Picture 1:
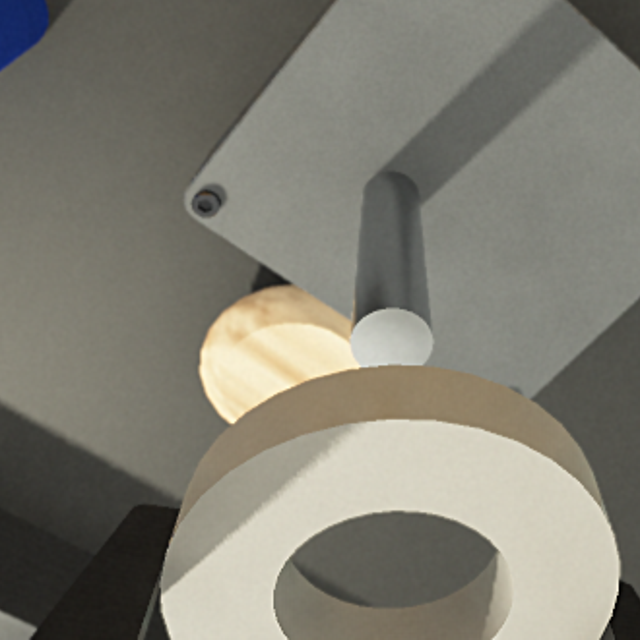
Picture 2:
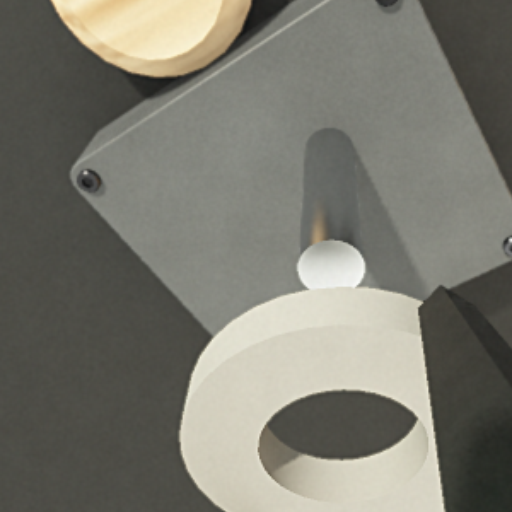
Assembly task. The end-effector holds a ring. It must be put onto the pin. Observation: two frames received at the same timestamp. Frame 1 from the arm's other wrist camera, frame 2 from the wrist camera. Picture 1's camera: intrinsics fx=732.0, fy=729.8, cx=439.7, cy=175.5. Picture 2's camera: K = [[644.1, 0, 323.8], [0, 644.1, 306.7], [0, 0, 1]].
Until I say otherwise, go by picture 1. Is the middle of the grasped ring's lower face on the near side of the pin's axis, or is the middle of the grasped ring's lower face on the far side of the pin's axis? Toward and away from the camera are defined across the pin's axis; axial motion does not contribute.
Near side
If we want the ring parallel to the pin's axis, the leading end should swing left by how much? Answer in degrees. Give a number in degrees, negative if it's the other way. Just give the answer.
+0.1
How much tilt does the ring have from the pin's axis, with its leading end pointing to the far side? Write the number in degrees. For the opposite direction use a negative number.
+0.3
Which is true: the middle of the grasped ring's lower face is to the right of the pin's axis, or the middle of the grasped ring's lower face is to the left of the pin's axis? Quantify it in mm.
Right, 0.2 mm
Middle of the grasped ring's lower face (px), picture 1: [394, 532]
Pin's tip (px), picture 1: [391, 343]
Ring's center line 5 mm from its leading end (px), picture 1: [394, 571]
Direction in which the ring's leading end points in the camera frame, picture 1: [-0.06, -0.38, 0.92]
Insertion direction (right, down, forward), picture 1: [-0.06, -0.39, 0.92]
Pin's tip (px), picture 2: [331, 268]
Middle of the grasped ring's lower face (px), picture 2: [341, 408]
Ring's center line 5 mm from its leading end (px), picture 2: [342, 433]
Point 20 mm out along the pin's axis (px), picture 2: [332, 332]
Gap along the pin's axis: 37.6 mm
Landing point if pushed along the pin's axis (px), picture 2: [337, 271]
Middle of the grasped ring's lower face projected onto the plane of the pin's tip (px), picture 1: [392, 336]
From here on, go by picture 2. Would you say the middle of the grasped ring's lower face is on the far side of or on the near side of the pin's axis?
Far side
